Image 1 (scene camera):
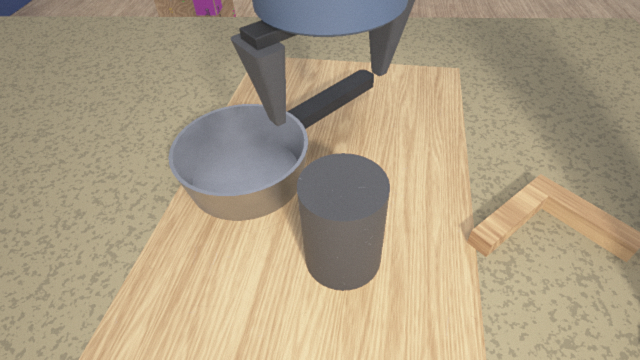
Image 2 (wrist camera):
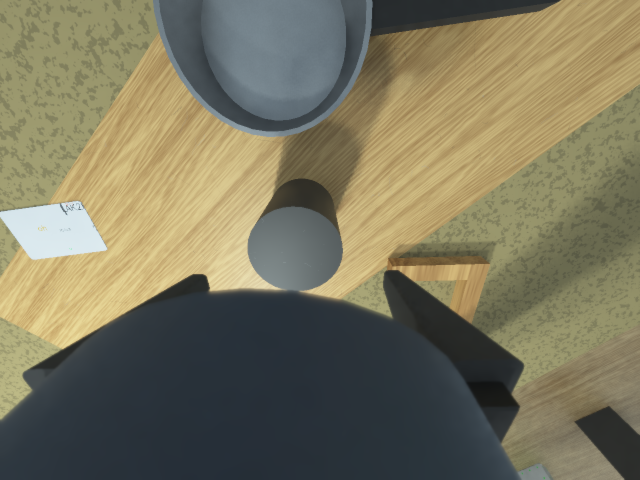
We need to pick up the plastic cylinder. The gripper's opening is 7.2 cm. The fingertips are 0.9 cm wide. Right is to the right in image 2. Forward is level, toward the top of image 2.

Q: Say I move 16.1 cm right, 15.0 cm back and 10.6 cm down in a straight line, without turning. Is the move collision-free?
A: Yes.
